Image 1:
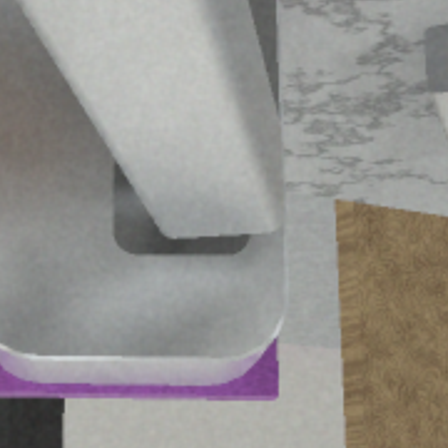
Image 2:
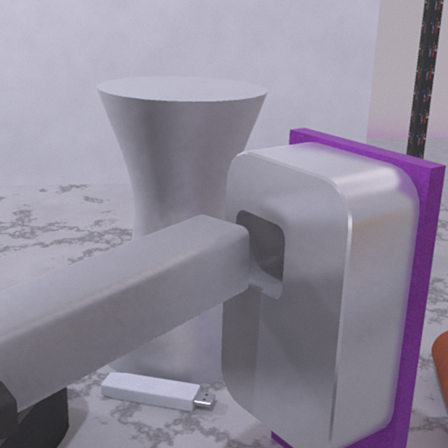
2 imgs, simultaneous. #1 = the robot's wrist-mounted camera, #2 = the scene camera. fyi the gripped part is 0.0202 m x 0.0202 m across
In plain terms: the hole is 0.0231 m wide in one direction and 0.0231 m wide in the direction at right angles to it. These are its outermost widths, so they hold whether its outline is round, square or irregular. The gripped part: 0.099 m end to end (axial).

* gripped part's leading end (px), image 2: [222, 252]
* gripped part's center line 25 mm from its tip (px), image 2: [162, 279]

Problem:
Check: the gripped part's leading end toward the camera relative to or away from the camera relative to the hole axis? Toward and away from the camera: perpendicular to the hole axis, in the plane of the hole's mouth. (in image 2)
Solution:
away

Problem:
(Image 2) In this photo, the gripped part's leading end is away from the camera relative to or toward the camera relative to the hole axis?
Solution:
away
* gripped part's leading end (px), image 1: [219, 176]
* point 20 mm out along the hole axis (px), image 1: [190, 151]
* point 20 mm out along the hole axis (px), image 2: [203, 267]
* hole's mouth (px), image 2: [258, 253]
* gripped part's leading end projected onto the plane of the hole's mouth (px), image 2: [247, 246]
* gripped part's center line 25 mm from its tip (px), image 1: [195, 118]

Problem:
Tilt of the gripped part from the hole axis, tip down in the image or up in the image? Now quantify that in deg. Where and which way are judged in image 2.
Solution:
up, 8 degrees

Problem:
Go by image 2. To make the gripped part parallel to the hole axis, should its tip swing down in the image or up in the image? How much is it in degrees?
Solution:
down, 8 degrees
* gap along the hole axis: 9.3 mm
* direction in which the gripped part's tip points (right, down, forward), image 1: [0.30, 0.28, 0.91]
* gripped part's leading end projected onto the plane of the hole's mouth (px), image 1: [214, 193]

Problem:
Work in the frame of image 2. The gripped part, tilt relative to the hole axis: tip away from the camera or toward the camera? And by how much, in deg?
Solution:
away, 11 degrees

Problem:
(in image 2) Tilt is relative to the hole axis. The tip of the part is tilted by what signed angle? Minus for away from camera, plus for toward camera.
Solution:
-11°

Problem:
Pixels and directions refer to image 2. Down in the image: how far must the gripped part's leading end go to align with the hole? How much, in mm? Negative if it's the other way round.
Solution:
3.1

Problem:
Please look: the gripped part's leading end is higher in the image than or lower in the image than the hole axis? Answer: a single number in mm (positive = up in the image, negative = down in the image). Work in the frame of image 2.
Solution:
3.1
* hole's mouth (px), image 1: [181, 189]
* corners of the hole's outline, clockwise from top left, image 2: [236, 206], [286, 228], [281, 303], [234, 276]
